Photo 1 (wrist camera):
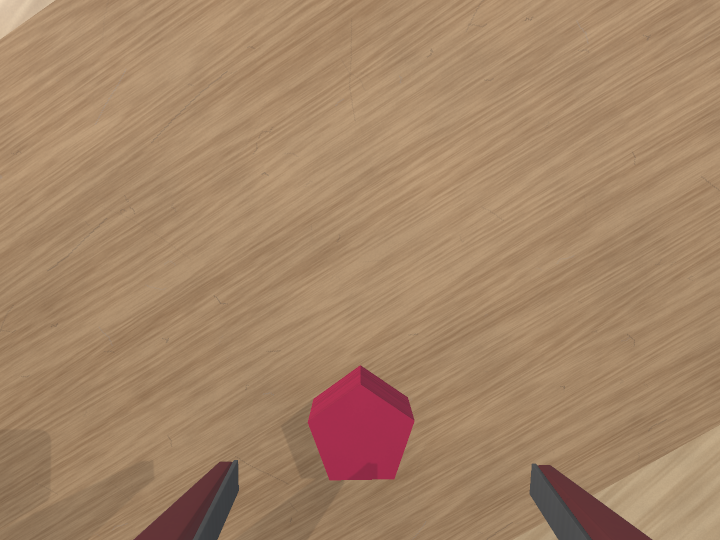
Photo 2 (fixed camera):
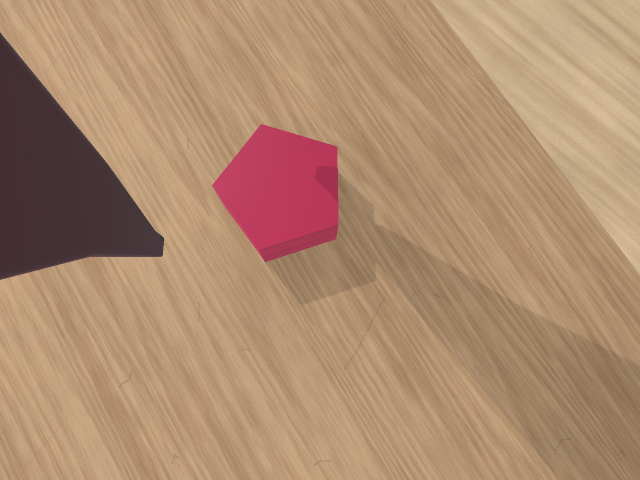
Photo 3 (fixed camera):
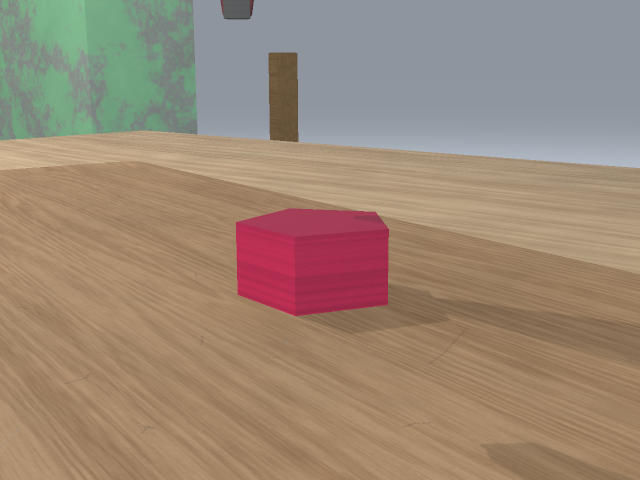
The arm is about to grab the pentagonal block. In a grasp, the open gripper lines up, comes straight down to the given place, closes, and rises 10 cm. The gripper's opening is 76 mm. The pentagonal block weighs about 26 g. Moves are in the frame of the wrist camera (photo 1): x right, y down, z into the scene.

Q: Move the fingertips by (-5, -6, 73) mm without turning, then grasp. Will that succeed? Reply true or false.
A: false

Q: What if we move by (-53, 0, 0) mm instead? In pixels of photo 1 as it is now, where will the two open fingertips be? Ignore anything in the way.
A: (35, 475) and (328, 478)

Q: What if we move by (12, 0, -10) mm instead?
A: (275, 496) and (597, 500)

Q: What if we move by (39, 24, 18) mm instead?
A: (385, 521) and (632, 523)

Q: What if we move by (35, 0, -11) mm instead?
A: (376, 500) and (702, 503)

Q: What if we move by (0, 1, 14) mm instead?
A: (253, 452) and (509, 455)
